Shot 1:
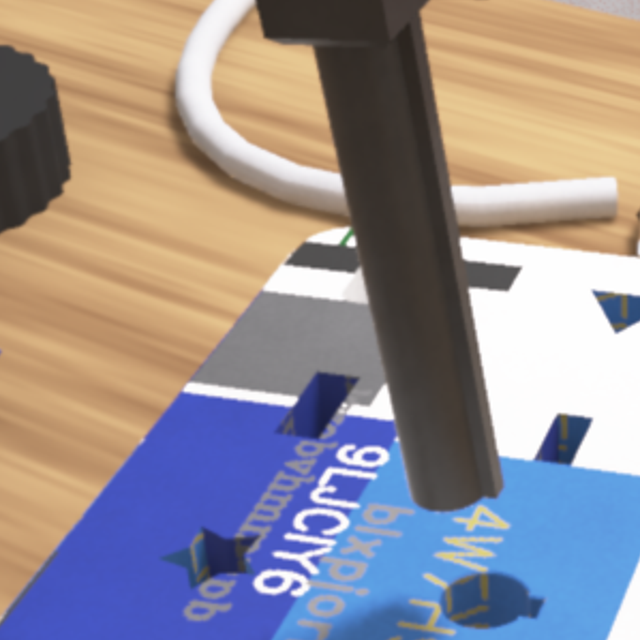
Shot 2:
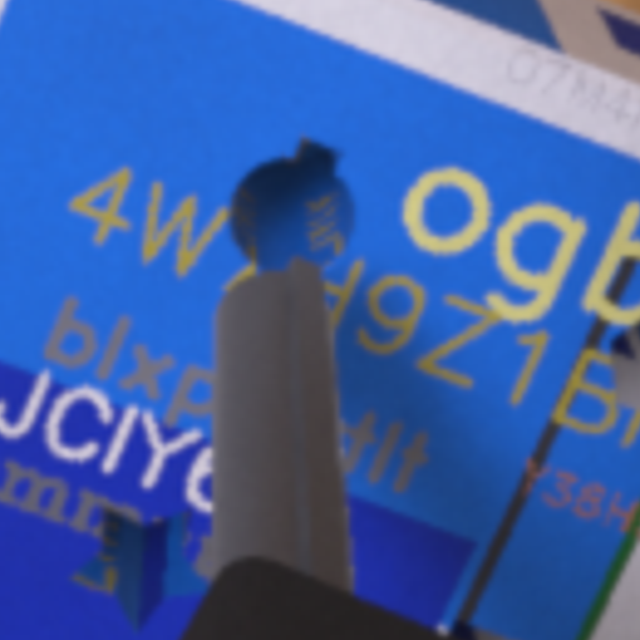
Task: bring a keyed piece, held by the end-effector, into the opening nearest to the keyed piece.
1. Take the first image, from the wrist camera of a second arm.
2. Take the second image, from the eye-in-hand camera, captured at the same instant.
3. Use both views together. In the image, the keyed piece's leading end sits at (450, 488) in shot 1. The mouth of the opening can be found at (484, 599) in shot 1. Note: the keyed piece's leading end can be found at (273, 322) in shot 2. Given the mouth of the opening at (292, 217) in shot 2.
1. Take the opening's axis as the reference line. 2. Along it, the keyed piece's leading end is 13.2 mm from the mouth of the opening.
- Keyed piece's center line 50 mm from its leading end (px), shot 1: (355, 13)
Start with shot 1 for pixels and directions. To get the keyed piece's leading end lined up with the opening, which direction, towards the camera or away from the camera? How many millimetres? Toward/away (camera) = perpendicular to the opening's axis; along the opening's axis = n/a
Towards, 2 mm
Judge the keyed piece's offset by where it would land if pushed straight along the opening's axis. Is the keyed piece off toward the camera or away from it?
away
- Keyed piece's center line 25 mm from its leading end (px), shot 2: (280, 536)
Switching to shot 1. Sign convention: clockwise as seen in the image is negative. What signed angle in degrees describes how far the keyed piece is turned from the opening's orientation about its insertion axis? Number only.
-4.2
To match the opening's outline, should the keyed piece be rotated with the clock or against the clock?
against
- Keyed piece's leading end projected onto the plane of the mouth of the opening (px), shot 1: (457, 591)
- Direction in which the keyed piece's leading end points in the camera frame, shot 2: [-0.01, -0.29, 0.96]
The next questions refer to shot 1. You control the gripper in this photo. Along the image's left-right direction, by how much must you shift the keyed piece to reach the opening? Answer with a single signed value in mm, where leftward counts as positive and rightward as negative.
-3 mm
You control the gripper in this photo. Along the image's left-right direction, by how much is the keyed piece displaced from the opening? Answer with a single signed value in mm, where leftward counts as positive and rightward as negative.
+3 mm
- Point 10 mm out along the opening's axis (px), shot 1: (479, 521)
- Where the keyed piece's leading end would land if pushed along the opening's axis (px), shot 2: (271, 251)
